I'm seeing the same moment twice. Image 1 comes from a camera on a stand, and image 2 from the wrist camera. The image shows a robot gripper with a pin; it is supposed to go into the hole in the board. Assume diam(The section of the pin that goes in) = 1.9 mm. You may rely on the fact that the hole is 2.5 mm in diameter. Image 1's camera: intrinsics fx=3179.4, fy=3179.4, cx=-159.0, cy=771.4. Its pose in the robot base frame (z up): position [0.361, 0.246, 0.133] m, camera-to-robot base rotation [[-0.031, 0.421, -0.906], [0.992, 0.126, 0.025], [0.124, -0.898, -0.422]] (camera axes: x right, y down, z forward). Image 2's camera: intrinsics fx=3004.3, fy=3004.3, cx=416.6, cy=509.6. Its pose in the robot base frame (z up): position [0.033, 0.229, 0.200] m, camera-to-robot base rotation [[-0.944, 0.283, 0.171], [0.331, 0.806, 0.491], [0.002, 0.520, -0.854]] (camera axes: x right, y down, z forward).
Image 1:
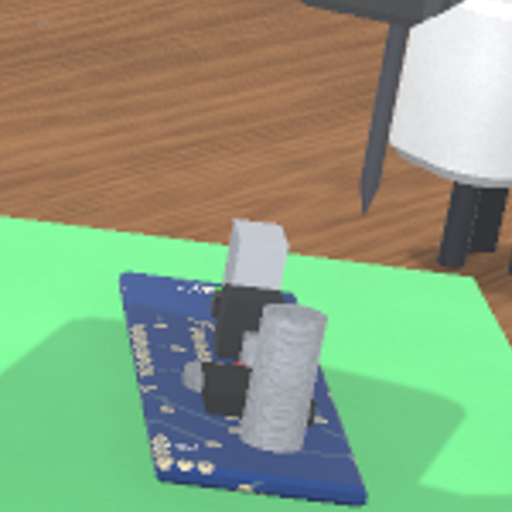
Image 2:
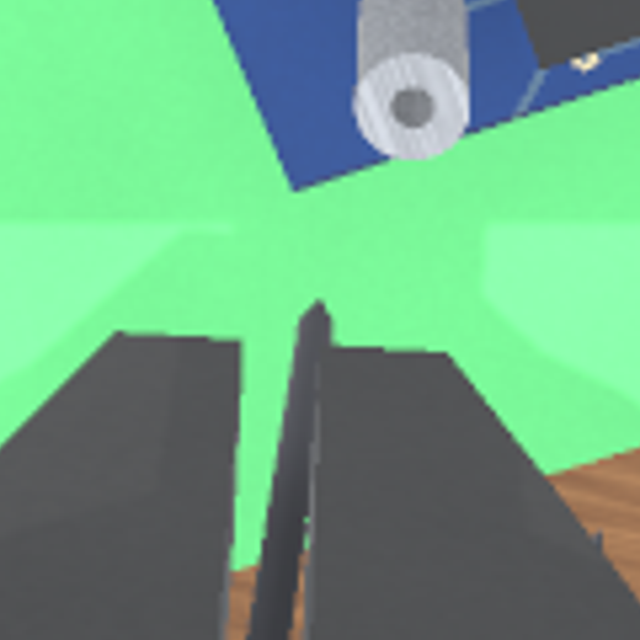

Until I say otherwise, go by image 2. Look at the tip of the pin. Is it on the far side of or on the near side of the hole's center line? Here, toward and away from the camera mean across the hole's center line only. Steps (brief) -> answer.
Image 2: tip at (319, 301), hole at (412, 107)
Image 1: tip at (364, 213), hole at (295, 313)
Let g be the gap along the axis, d the offset away from image 2's camera, and s the offset to the right in image 2
s ≈ -4.7 mm
In image 2 it looks 10.1 mm out along the axis: 0.4 g + 0.92 d + 0.03 s = 10.1
In image 1 it looks 10.3 mm out along the axis: 0.96 g - 0.06 d + 0.26 s = 10.3
Solving: g = 12.4 mm, d = 5.8 mm
Answer: Far side

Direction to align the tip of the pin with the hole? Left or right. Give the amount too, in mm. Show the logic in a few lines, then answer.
Tip at (319, 301), hole at (412, 107)
Gap along the axis ≈ 12.3 mm
Pushed straight in, it lands at (325, 200)
Its miss has a component of 84.3 px left
Scale that way ≈ 17.98 px/mm
Offset = 84.3 / 17.98 = 4.7 mm
Answer: Right, 4.7 mm

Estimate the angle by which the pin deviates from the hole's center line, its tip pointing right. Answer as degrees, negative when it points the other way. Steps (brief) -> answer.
Tip at (319, 301)
30 mm back along its center line: (272, 612)
If it were straight, that would be at (302, 614)
The difference has a component of 29.8 px left
At about 22.7 px/mm, that's 29.8 / 22.7 = 1.3 mm
Its tail end leans asin(1.3 / 30) = 2° that way, so its tip points right
Answer: 2
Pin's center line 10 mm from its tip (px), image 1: (383, 111)
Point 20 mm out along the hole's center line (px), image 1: (333, 113)
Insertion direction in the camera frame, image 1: [-0.12, 0.90, 0.42]
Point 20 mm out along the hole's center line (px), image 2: (412, 271)
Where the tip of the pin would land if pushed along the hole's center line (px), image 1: (339, 337)

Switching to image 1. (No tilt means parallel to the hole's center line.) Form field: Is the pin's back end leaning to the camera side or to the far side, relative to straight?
The back end leans 2° to the camera side.
